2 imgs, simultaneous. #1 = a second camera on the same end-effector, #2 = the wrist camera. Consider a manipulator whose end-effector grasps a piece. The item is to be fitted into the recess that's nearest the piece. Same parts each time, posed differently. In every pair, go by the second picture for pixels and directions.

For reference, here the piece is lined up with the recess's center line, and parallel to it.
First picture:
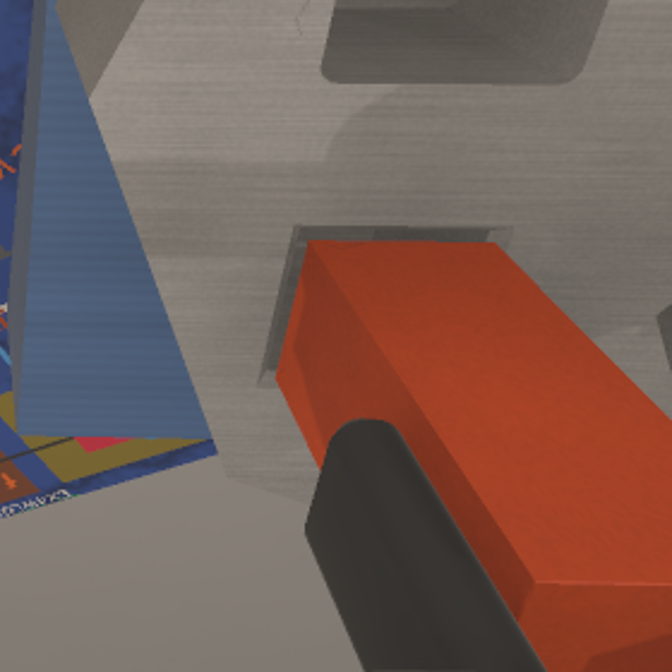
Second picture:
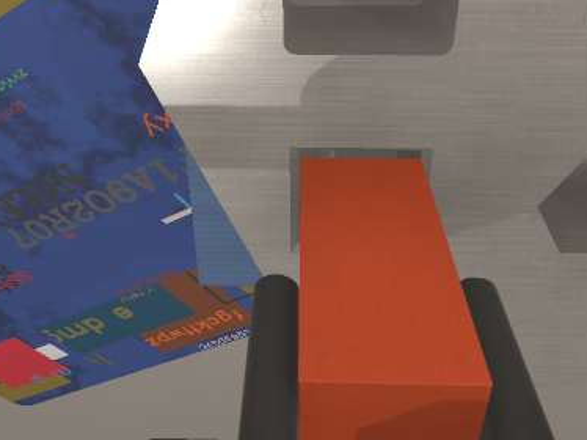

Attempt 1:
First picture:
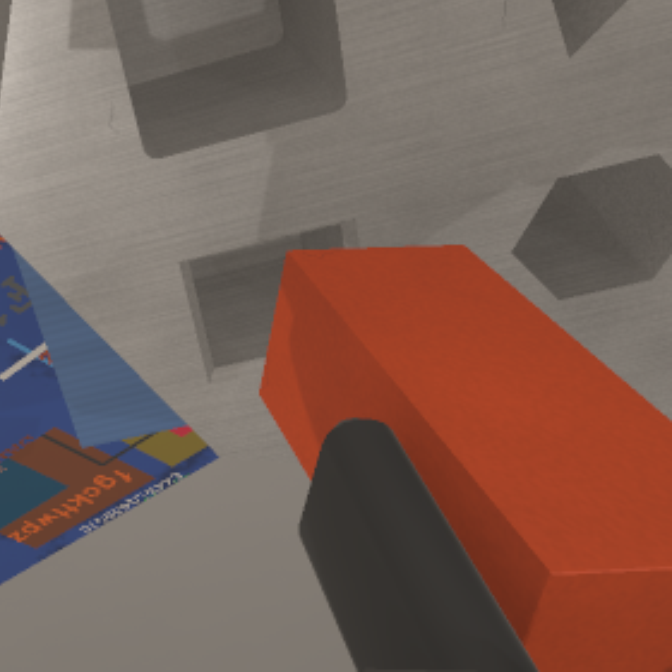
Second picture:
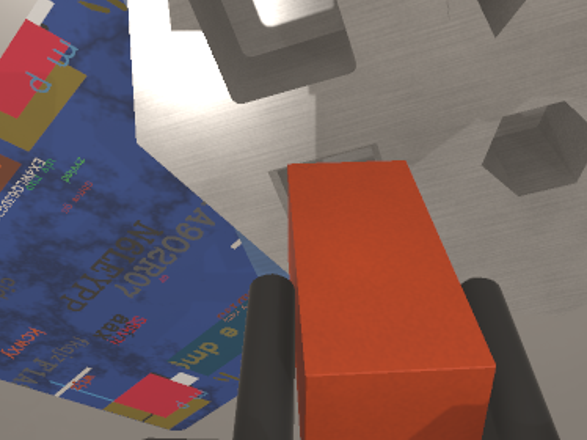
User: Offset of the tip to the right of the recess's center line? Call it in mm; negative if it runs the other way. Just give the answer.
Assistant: 1.7
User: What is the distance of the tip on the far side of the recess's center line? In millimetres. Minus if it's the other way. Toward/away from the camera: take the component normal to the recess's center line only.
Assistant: -18.1
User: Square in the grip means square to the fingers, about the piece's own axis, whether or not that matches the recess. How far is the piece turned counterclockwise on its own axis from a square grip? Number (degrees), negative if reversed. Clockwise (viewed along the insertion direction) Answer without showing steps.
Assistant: 0
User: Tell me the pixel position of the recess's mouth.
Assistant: (337, 200)
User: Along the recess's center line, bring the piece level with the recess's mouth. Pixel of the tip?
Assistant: (338, 148)
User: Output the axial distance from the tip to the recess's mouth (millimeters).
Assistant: 25.2
